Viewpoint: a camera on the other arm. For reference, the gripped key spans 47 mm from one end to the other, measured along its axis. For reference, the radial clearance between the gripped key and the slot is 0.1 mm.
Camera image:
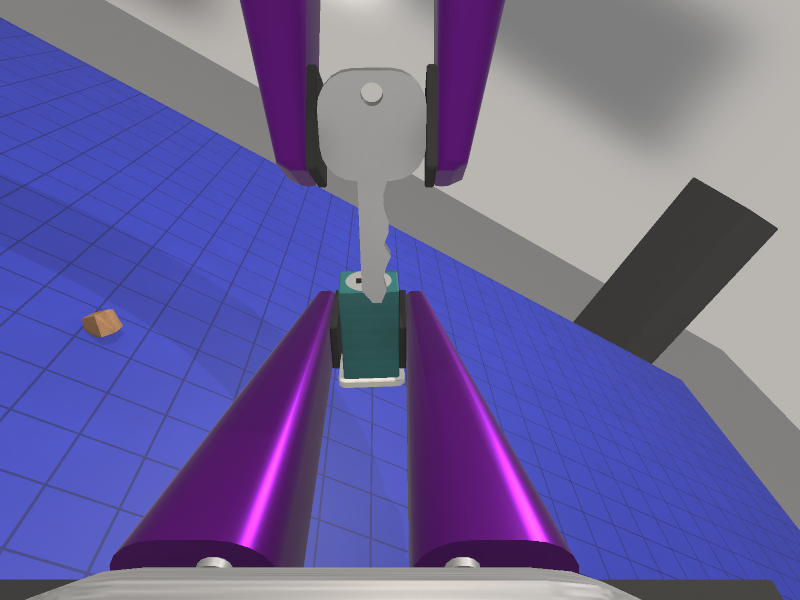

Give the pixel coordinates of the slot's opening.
(368, 280)
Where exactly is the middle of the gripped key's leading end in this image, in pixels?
(377, 299)
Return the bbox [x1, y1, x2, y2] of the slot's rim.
[356, 277, 381, 283]
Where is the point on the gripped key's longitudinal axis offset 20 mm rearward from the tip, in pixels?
(374, 213)
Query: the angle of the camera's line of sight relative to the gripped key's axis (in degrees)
60°
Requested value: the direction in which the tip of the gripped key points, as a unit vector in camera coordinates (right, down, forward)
[0.00, 0.87, 0.49]
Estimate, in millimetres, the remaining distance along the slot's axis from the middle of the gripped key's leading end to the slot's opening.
10 mm
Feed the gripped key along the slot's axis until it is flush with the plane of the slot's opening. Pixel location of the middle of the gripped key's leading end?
(378, 337)
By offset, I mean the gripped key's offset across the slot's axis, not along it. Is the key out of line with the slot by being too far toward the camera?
Yes
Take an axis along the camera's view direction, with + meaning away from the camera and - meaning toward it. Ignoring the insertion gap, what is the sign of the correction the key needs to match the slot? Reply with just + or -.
+
